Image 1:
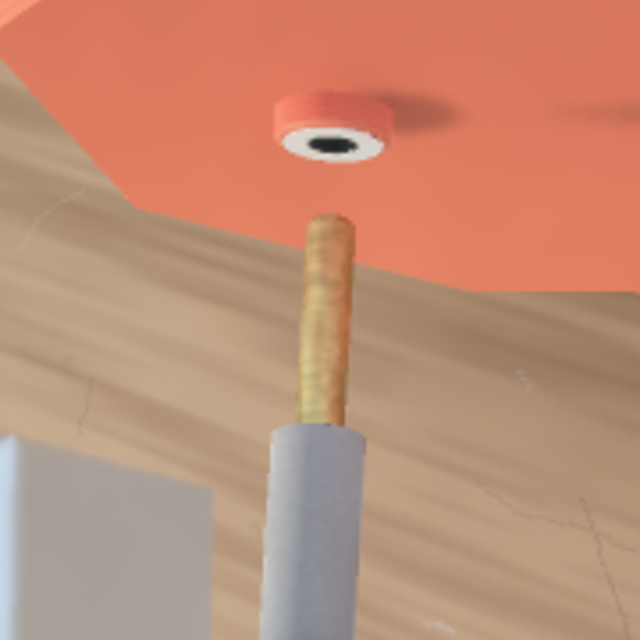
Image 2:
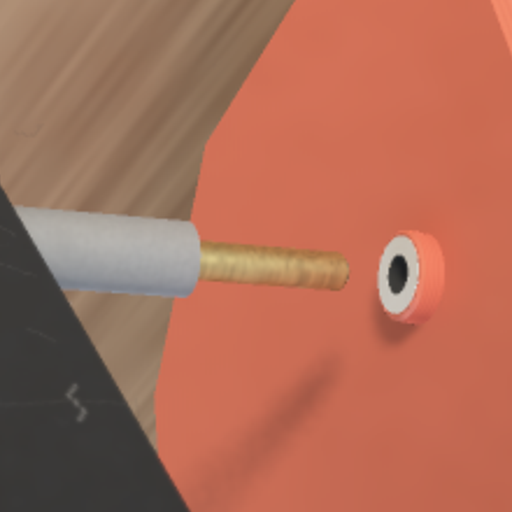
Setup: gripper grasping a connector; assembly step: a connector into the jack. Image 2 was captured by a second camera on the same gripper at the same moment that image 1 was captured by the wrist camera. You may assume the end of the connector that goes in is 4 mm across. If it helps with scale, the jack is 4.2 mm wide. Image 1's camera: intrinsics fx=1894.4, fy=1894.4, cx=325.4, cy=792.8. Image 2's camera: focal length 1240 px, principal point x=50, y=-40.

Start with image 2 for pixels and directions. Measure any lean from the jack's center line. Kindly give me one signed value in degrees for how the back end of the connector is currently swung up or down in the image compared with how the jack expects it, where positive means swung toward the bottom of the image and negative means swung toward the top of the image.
+5°

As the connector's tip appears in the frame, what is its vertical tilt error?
Tip tilted up

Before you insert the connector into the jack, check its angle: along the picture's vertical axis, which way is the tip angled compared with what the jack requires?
Up

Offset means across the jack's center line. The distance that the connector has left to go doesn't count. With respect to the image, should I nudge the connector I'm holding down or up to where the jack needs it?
up

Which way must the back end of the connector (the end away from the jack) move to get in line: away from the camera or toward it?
Away from the camera
